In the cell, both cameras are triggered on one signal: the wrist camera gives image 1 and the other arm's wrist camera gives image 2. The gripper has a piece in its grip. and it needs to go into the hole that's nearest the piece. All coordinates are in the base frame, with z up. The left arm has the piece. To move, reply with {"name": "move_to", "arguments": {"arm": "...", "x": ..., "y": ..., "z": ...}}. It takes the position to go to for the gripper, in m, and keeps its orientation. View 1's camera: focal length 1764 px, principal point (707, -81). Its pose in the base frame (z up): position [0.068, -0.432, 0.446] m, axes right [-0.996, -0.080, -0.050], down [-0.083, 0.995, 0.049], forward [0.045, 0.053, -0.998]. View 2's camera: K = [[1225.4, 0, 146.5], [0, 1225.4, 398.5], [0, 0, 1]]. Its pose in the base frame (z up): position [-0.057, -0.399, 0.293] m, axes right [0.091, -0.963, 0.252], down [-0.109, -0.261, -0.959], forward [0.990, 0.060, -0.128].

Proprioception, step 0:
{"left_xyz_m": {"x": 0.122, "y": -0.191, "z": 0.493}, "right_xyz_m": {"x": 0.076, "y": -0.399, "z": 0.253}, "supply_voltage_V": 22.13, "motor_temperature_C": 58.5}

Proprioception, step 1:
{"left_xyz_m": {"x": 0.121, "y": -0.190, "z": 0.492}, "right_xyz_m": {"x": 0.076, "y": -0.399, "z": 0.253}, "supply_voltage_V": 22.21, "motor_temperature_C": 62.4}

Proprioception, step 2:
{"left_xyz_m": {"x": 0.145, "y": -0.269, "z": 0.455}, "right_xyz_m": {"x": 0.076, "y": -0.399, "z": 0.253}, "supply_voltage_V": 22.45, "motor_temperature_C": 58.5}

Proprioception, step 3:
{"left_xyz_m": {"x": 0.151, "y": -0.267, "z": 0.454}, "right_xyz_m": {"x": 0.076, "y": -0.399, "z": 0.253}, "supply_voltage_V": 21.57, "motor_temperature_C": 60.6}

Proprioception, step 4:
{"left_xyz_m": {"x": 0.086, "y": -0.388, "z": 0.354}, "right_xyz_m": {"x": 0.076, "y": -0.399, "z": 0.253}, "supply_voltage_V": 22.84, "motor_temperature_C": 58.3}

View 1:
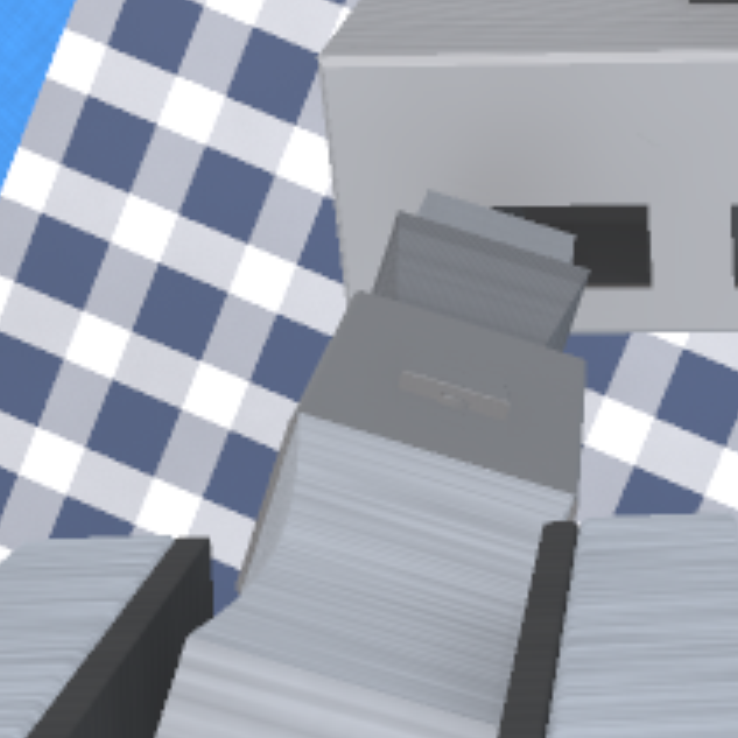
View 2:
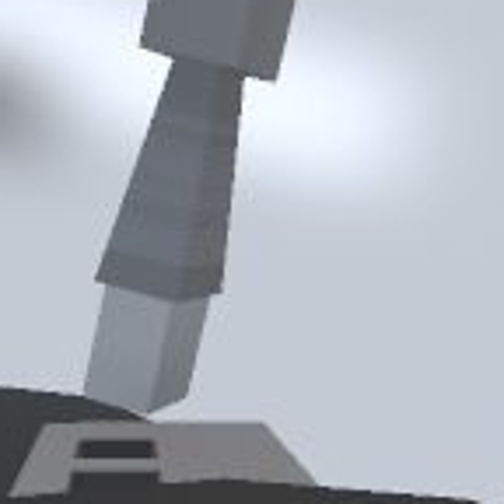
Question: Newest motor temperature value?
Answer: 58.3 C
